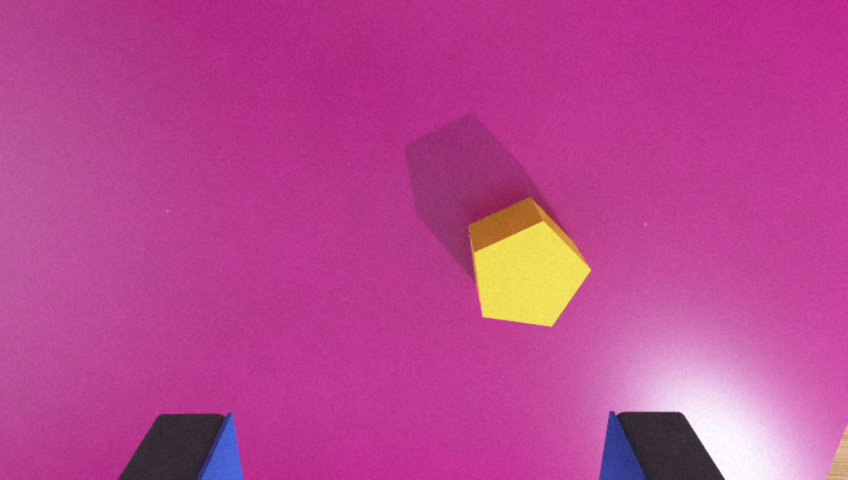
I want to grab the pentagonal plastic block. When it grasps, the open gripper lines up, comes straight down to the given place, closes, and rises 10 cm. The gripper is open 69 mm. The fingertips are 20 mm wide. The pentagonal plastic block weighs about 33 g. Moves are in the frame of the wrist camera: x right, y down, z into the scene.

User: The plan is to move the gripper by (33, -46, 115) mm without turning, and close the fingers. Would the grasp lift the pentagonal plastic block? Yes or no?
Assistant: Yes

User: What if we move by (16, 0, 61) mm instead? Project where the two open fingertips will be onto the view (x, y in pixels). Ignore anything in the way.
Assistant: (361, 377) and (593, 376)
